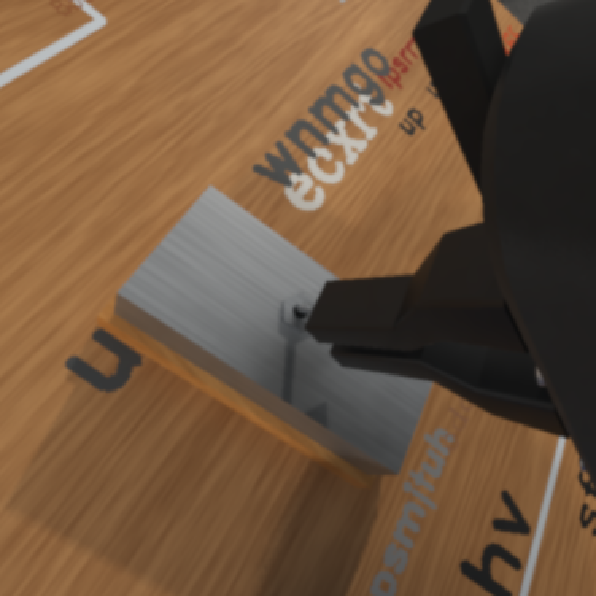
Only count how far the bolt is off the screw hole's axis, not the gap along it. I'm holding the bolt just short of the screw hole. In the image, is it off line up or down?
up
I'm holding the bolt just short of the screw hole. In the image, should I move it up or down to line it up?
down
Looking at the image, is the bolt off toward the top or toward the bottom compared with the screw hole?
It's off toward the top of the image.
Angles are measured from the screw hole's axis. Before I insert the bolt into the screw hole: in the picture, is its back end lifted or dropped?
Dropped
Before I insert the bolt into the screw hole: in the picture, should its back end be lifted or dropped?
Lifted
